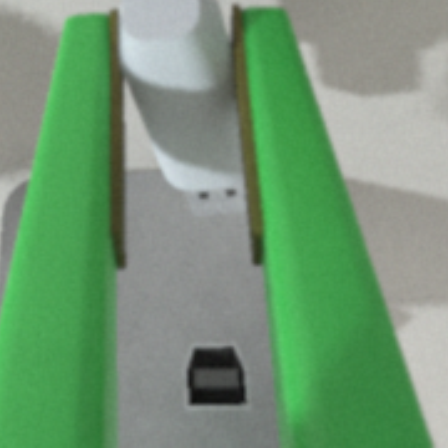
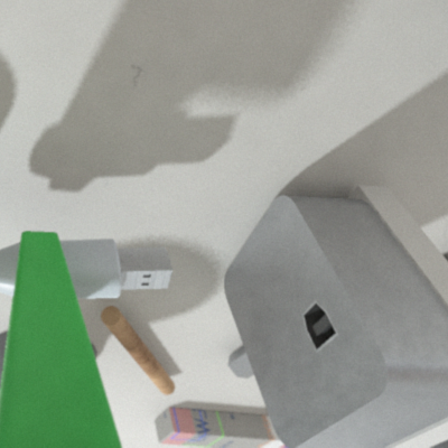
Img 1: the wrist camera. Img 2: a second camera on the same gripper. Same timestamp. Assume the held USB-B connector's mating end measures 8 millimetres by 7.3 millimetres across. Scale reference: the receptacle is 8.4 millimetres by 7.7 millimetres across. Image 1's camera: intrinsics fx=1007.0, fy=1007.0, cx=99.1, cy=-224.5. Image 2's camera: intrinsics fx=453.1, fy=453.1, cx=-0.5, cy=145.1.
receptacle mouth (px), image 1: (215, 375)
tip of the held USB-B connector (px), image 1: (222, 187)
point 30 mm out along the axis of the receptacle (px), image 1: (209, 288)
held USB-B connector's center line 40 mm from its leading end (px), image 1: (162, 10)
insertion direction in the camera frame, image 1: [0.10, 0.75, 0.65]
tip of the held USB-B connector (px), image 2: (166, 266)
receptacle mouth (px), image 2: (317, 324)
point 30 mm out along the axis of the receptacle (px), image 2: (186, 318)
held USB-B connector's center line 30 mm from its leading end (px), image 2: (43, 269)
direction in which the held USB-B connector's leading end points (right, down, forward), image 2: [0.99, -0.05, -0.09]
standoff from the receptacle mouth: 32.3 mm
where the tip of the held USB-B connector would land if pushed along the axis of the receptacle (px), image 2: (299, 272)
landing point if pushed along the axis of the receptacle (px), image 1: (227, 289)

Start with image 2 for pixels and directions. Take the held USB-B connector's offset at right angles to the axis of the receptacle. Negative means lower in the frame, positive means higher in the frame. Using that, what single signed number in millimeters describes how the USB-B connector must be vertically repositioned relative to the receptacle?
-11.6 mm

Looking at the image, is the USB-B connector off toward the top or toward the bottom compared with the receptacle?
It's off toward the top of the image.

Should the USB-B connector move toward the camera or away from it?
toward

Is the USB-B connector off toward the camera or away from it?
away

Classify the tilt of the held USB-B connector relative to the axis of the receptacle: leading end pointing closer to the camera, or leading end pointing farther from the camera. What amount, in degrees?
closer, 7 deg

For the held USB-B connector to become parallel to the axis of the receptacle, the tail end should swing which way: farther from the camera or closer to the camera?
closer

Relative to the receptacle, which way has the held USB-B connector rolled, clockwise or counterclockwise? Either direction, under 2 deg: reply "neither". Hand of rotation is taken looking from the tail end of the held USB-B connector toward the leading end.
neither

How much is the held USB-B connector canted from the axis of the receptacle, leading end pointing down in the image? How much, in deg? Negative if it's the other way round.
-4

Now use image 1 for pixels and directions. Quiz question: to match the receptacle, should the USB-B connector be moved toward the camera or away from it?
Toward it

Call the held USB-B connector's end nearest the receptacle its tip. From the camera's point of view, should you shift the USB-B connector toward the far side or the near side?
The near side
